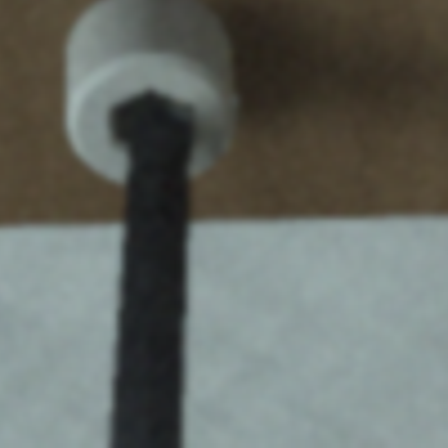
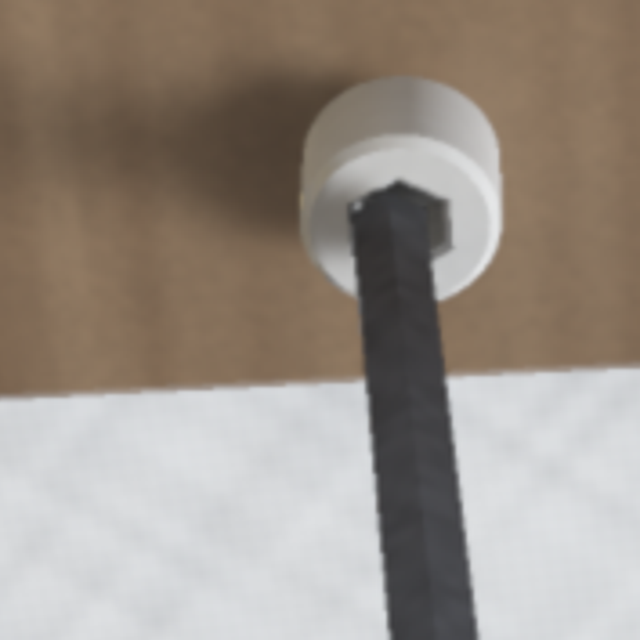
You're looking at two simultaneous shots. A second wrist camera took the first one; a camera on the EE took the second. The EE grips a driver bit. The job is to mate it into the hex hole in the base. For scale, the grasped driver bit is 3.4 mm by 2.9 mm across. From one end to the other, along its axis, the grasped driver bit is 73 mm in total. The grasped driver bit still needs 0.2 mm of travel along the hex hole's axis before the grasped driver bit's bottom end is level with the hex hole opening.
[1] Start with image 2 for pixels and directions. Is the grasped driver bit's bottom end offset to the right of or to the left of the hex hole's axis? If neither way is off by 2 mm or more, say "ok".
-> ok
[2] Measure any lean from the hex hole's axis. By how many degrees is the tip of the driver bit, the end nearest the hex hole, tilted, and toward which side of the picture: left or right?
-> 4° to the left
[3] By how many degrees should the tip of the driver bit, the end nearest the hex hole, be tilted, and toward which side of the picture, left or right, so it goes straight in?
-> 4° to the right
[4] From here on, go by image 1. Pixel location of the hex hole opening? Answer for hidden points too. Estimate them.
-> (151, 126)
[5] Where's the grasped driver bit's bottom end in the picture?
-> (161, 133)
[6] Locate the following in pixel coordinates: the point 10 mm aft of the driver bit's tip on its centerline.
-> (153, 296)
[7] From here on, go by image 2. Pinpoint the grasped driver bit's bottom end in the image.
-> (388, 226)
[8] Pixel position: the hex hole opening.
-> (399, 227)
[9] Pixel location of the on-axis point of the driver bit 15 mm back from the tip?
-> (412, 444)
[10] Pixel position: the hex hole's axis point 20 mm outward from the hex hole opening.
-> (394, 526)
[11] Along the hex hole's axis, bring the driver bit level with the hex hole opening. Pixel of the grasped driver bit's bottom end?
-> (388, 223)
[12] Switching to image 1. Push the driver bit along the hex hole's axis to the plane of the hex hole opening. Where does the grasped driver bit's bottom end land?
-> (160, 129)
